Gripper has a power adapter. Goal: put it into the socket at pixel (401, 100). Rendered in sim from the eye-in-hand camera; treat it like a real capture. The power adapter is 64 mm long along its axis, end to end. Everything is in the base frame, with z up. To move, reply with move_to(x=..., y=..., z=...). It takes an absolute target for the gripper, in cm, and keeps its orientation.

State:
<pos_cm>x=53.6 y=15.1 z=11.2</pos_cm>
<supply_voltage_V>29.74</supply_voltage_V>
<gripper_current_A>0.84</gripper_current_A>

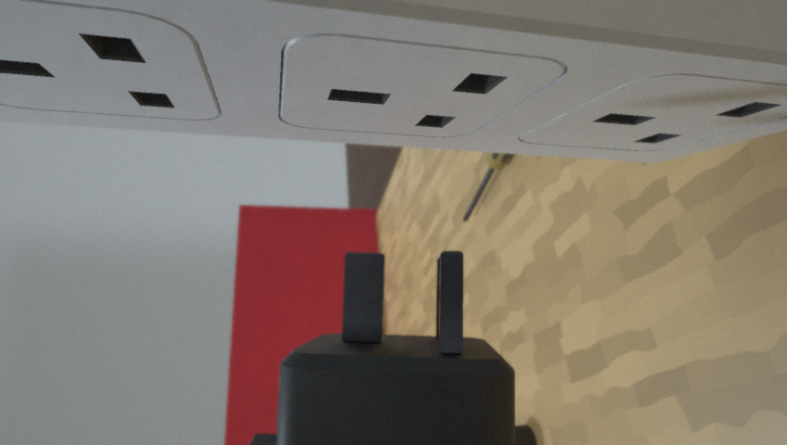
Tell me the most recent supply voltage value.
29.74 V
